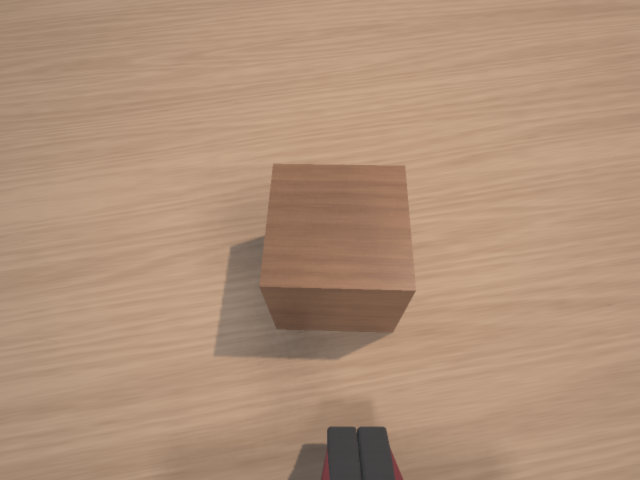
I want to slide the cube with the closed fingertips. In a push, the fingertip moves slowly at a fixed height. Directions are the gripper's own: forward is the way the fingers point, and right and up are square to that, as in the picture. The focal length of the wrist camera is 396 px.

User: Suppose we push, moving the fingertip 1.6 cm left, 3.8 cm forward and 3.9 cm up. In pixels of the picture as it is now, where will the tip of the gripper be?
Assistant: (311, 287)

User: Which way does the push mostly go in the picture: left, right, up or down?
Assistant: up

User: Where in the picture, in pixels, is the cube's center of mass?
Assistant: (336, 253)

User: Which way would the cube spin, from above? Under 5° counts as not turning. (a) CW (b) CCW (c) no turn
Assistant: a

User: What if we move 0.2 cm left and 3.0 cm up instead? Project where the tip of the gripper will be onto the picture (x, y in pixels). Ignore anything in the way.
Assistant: (353, 362)
